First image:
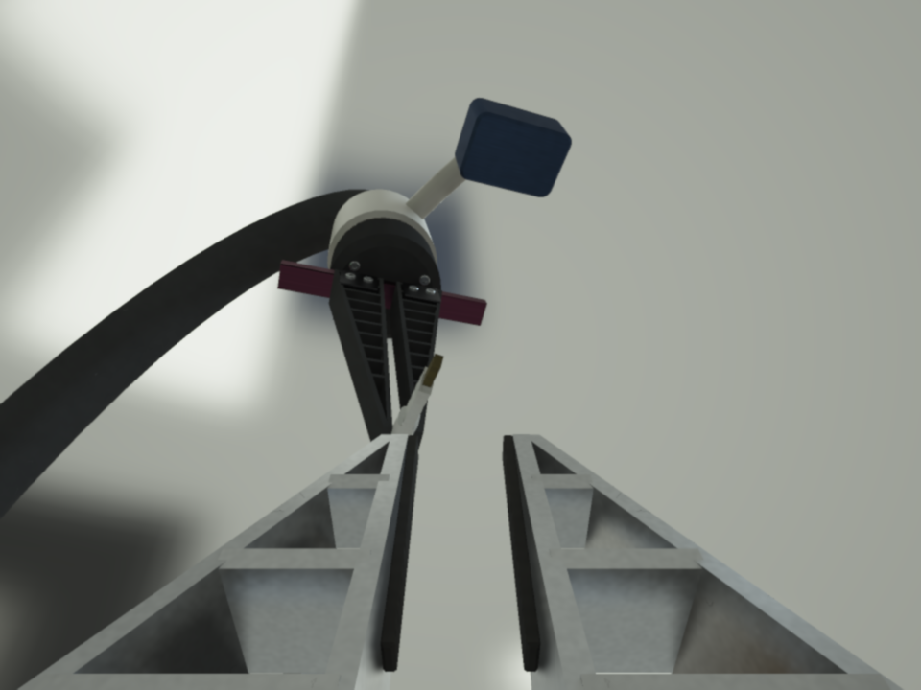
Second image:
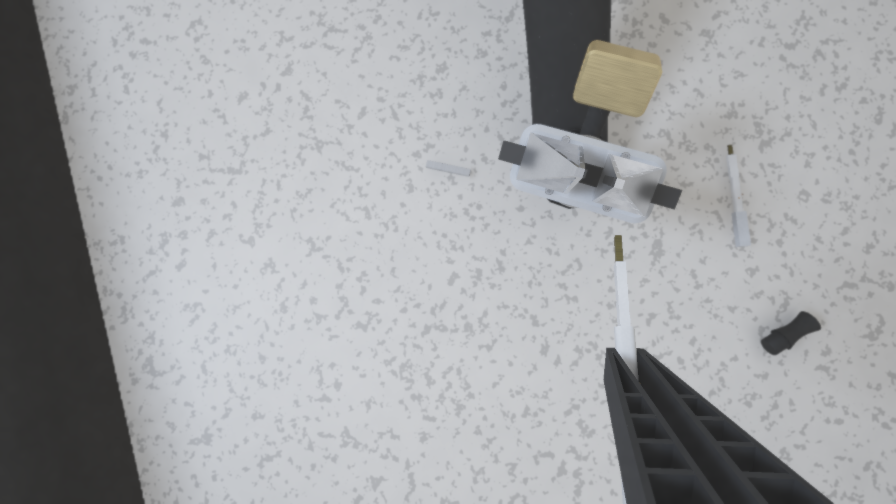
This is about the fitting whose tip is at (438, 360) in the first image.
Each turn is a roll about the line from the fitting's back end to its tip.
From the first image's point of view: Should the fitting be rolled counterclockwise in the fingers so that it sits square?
yes
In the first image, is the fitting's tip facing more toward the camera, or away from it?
toward
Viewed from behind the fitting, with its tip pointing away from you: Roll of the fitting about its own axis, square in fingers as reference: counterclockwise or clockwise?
counterclockwise
